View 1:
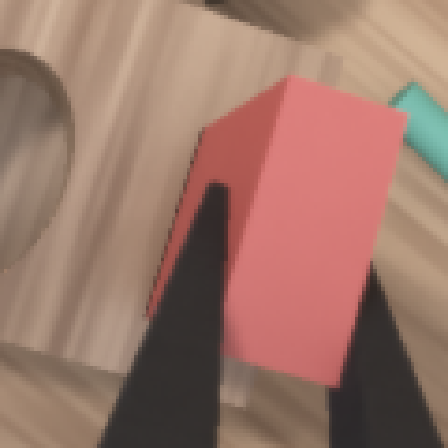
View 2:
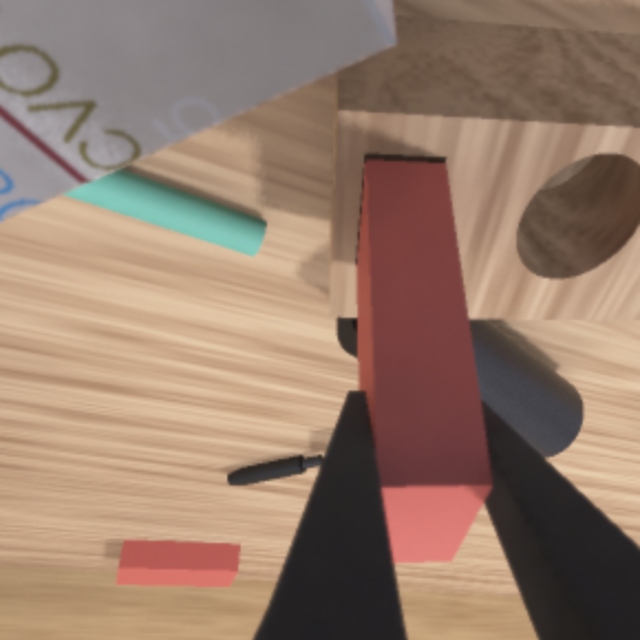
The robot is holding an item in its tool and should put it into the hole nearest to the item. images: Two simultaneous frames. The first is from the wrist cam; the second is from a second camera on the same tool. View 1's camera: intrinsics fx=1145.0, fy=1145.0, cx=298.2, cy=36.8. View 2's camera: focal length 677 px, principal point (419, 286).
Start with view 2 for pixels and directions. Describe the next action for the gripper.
It's lined up and straight, so guide it straight in.
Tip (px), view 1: (218, 234)
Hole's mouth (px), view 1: (217, 233)
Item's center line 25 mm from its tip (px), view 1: (244, 232)
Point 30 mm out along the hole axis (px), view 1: (247, 230)
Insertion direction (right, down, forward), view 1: [-0.24, 0.18, 0.95]
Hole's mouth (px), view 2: (397, 216)
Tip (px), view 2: (397, 222)
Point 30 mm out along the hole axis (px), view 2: (405, 321)
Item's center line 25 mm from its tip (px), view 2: (404, 309)
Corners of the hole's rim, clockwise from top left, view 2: (364, 153), (446, 157), (423, 267), (355, 266)
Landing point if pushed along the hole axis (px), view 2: (397, 215)
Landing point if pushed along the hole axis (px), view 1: (216, 234)
